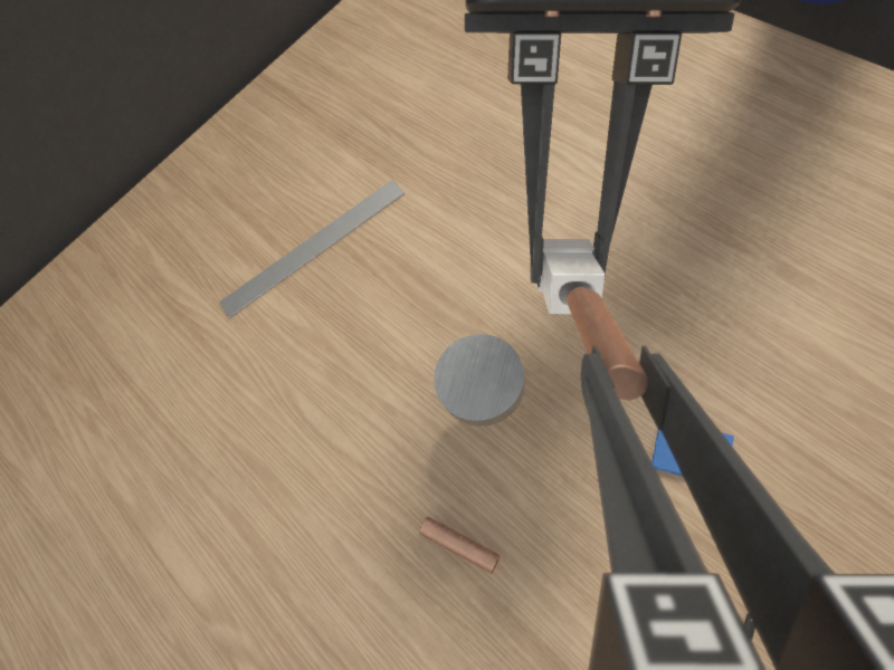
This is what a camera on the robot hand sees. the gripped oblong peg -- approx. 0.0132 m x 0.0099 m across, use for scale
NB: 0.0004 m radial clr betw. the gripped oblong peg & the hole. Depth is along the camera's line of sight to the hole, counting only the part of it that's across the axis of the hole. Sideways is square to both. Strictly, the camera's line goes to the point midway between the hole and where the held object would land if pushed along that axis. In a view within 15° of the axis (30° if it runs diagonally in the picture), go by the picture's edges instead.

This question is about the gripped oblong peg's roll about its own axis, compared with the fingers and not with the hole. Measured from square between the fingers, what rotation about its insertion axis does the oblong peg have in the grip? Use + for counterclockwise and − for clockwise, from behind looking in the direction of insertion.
-25°
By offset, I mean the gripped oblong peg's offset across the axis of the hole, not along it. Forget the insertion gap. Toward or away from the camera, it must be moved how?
Away from the camera
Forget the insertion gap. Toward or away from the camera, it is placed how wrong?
Too much toward the camera
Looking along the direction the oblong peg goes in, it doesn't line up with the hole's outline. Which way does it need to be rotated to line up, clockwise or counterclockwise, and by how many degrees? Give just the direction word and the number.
counterclockwise 25
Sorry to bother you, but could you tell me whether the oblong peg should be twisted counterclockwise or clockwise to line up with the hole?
Counterclockwise
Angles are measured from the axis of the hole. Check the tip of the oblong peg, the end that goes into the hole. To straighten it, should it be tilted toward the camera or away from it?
Away from it
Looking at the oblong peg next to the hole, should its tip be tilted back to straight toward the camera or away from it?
Its tip should be tilted back away from the camera.
